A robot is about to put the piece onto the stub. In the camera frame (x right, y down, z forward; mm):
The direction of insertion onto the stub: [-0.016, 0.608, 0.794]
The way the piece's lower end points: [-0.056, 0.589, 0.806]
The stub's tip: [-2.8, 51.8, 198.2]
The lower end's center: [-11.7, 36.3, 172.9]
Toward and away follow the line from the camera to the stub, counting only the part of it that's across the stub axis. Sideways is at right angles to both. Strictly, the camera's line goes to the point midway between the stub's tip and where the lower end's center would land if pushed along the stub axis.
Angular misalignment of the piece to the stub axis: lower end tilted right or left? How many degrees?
left, 2 degrees
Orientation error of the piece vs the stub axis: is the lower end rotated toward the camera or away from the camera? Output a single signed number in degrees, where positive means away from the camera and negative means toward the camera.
+1
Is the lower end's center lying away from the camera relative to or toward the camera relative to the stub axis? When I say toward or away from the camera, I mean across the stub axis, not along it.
toward
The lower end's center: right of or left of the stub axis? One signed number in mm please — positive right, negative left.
-9.5
